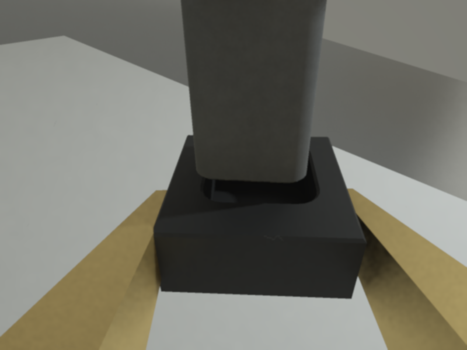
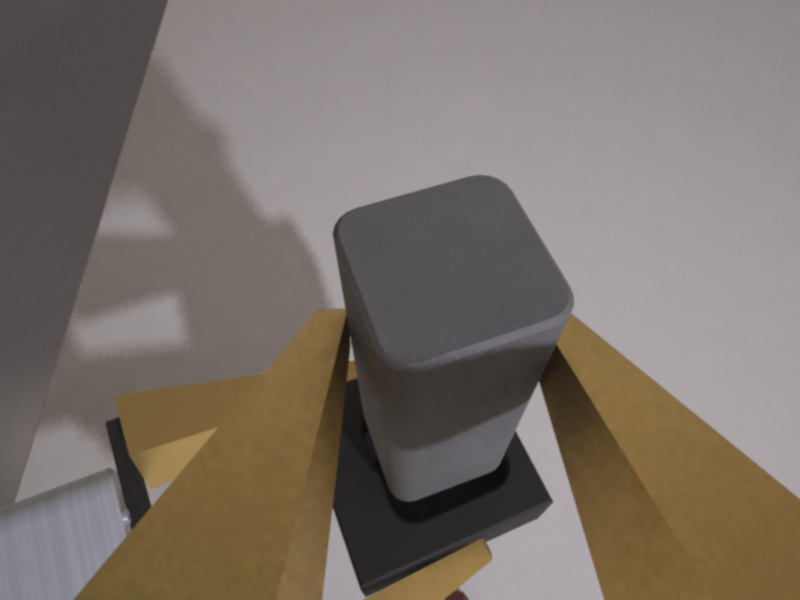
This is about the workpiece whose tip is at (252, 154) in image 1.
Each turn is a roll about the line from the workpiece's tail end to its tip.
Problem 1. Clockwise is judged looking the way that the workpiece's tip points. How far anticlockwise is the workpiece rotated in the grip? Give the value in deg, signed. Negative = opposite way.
19
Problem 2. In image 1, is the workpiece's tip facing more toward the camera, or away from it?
Away
